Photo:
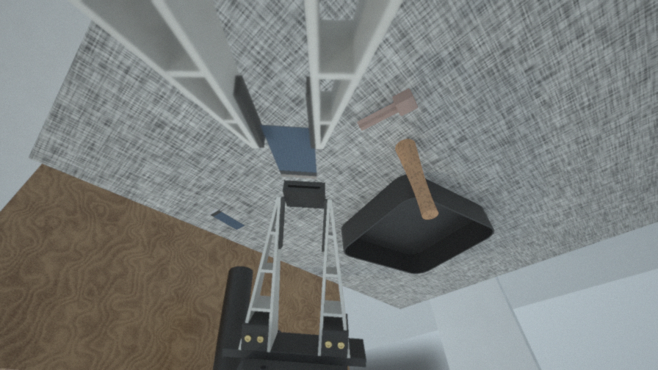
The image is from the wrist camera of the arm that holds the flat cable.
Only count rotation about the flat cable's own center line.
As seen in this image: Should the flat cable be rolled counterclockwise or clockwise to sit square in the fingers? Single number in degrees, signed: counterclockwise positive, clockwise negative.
3
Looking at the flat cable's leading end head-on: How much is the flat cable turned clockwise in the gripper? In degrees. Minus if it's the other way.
-3
